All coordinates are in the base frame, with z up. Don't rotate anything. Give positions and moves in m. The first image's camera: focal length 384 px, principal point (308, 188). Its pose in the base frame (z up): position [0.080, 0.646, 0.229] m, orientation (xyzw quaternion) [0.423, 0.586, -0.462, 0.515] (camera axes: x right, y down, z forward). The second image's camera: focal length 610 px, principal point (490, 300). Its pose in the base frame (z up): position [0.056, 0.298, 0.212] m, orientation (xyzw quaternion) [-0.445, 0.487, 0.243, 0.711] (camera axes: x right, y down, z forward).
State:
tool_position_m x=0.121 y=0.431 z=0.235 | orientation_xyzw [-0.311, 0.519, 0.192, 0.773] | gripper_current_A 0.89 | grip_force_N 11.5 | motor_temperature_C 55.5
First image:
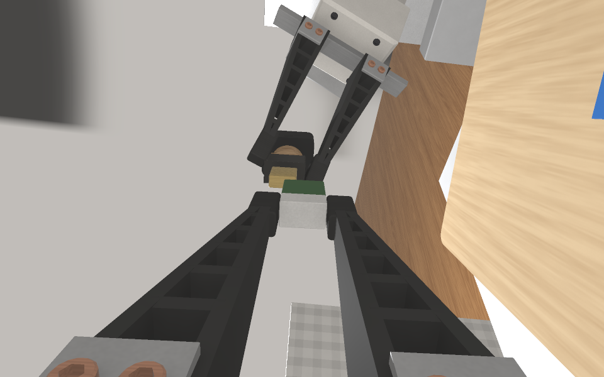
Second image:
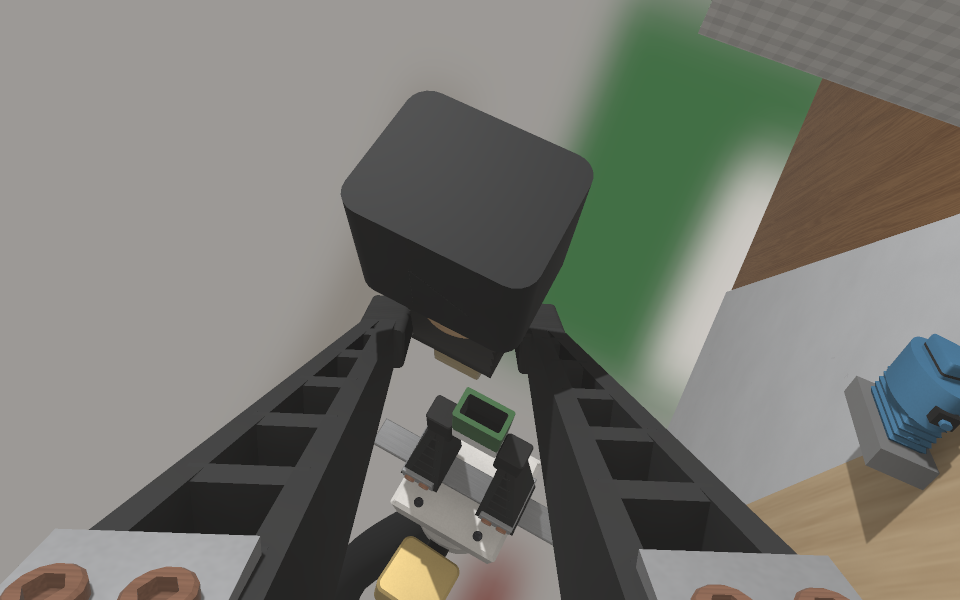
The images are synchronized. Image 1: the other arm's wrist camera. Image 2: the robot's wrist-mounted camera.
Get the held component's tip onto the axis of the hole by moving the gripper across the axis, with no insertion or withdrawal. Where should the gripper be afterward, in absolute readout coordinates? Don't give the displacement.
x=0.117 y=0.431 z=0.224
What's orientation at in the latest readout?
[-0.311, 0.519, 0.192, 0.773]
